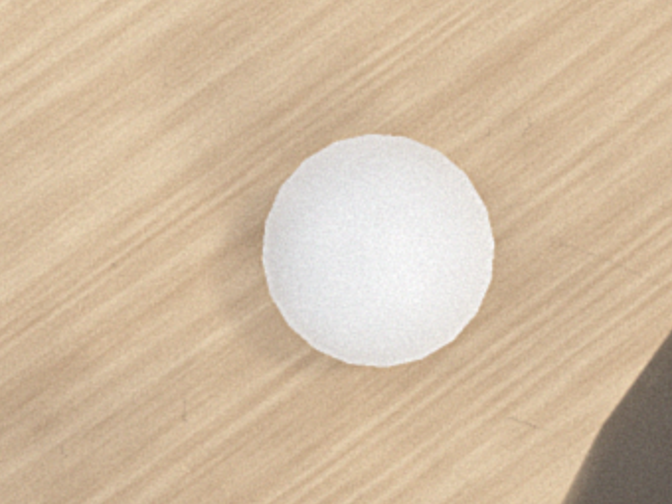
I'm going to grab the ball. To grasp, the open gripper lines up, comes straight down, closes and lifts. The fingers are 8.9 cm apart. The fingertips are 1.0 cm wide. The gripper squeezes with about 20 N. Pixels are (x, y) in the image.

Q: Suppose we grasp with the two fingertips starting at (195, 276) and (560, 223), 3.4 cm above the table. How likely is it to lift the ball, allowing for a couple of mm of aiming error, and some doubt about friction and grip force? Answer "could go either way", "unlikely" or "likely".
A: likely
